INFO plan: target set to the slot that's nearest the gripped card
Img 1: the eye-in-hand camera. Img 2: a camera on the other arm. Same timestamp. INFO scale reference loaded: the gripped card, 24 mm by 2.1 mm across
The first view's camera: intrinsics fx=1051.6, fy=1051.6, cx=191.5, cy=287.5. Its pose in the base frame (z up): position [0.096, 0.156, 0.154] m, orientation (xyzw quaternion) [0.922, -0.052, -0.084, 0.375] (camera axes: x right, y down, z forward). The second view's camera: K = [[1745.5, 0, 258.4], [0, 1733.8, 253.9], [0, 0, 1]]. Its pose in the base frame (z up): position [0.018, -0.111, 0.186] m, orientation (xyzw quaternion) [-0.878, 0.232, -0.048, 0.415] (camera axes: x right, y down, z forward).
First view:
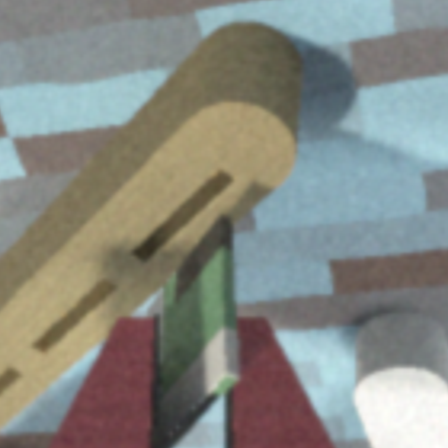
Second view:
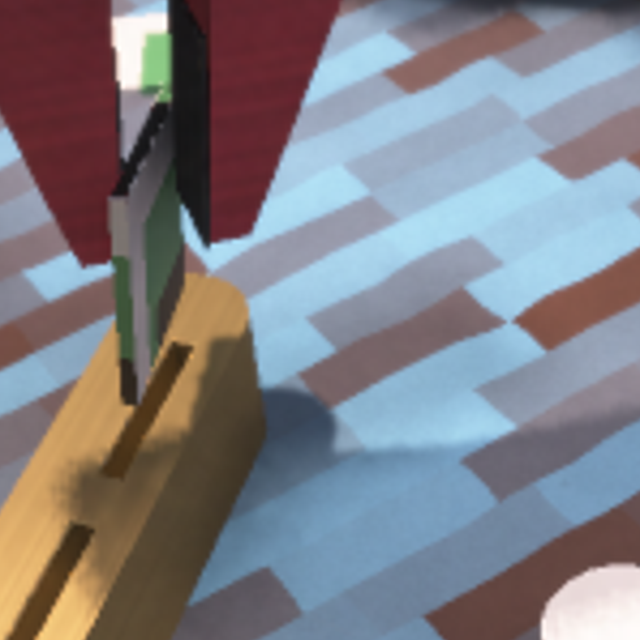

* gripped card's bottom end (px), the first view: x=187, y=264
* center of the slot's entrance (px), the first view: x=180, y=219
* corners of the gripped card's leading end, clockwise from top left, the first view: x=220, y=211, x=232, y=216, x=157, y=312, x=146, y=308
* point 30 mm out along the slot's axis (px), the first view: x=155, y=354
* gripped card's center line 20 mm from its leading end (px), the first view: x=187, y=359
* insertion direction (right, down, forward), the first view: [0.12, -0.70, 0.71]
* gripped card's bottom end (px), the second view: x=154, y=343
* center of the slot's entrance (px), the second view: x=148, y=405
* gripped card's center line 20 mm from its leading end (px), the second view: x=149, y=220
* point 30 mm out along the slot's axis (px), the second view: x=111, y=233
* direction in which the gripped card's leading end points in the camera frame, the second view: [0.00, 0.78, 0.63]
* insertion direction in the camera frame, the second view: [0.11, 0.75, 0.65]
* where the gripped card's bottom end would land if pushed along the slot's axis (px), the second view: x=166, y=400
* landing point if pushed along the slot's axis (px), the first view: x=195, y=220

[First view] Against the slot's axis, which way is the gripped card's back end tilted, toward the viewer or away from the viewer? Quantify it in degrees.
toward, 1°

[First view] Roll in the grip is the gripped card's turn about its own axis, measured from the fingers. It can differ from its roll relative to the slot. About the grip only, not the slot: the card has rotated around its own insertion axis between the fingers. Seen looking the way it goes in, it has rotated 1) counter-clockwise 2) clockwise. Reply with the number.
2

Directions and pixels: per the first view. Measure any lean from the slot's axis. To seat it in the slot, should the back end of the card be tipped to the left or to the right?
left

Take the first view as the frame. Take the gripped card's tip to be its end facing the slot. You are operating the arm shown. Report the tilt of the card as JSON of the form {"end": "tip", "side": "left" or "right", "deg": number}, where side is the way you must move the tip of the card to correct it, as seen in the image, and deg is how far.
{"end": "tip", "side": "right", "deg": 7}

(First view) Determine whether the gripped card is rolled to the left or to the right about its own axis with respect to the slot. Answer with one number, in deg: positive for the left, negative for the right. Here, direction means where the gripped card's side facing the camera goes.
8

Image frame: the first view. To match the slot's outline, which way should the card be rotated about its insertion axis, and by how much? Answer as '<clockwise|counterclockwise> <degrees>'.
clockwise 8

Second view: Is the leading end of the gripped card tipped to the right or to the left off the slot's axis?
left

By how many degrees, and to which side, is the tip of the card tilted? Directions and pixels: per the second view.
7° to the left
